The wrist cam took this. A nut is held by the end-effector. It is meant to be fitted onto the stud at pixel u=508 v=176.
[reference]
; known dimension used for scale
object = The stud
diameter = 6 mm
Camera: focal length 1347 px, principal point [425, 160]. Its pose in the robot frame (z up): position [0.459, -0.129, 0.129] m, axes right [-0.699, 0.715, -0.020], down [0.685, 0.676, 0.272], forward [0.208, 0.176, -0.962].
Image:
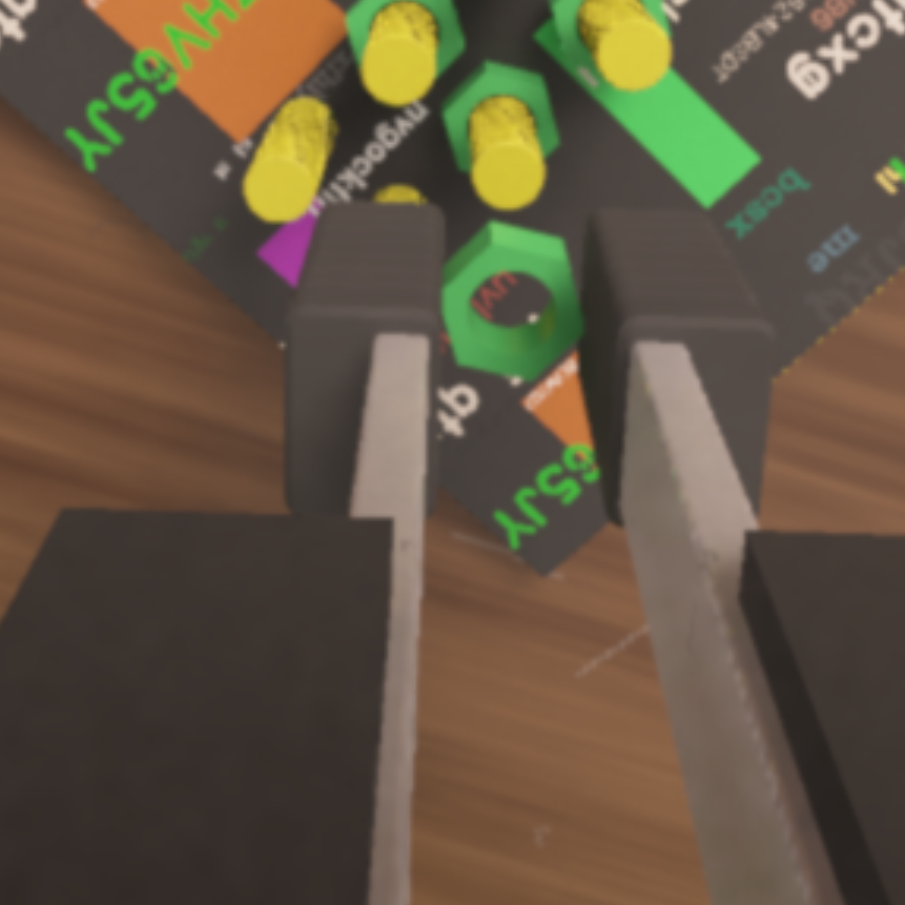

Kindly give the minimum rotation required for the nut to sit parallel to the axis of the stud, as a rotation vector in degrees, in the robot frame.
[0, 0, 0]
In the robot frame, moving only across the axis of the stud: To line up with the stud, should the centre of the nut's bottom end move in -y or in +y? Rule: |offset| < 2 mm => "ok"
-y
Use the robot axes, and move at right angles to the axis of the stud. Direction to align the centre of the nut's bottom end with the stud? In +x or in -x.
-x
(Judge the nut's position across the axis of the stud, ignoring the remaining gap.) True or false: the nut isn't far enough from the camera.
False
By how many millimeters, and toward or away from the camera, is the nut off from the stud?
6 mm away from the camera.
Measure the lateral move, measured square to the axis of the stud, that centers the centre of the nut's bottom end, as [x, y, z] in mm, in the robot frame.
[-4.4, -4.1, 0.0]
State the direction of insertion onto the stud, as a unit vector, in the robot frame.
[0.00, 0.00, -1.00]
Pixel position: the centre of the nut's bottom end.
[509, 287]
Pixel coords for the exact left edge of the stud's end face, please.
[472, 180]
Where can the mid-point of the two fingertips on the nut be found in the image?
[511, 293]
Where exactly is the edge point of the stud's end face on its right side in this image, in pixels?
[543, 172]
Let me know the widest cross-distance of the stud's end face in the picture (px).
71 px
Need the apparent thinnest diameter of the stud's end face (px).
68 px
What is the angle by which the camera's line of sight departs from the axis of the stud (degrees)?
17 degrees
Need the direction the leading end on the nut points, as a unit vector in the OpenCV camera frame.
[0.02, -0.27, 0.96]
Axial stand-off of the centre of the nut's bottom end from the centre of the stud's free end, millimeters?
9 mm
